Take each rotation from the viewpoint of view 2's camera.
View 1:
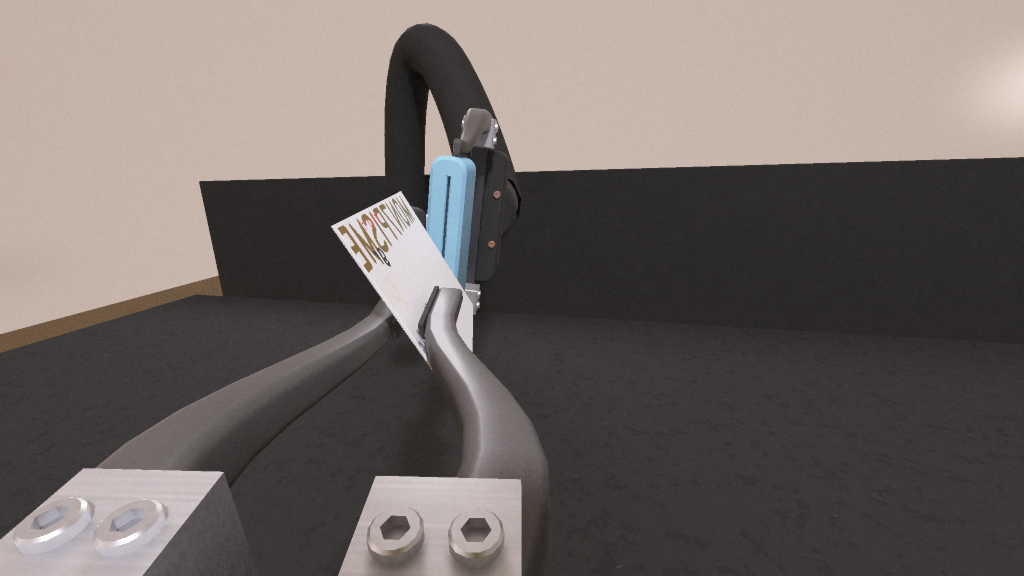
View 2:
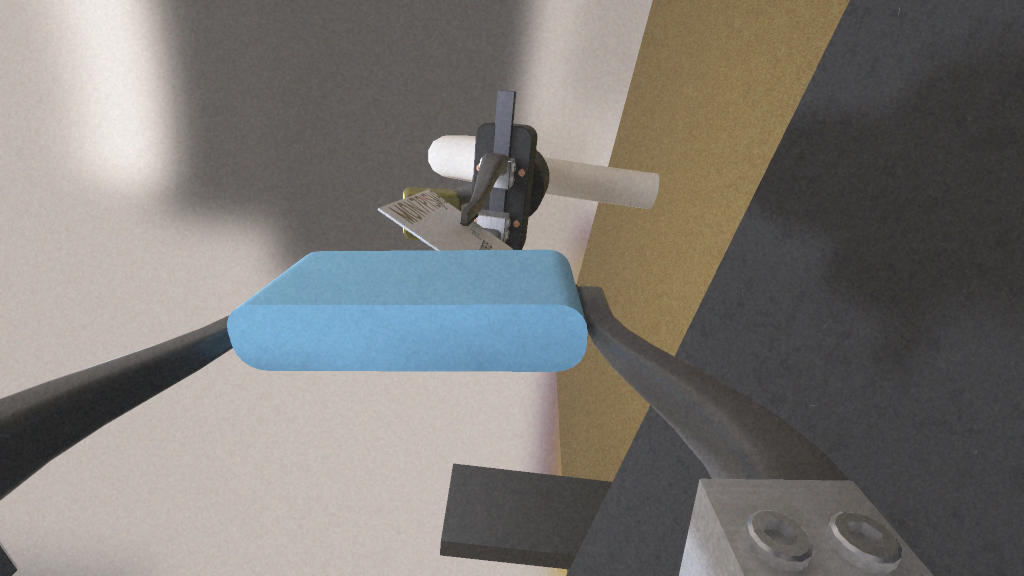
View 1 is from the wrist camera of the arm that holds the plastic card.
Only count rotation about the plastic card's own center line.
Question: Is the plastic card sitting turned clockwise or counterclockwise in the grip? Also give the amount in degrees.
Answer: 30° clockwise
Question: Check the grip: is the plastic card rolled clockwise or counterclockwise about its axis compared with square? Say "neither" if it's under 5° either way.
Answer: clockwise
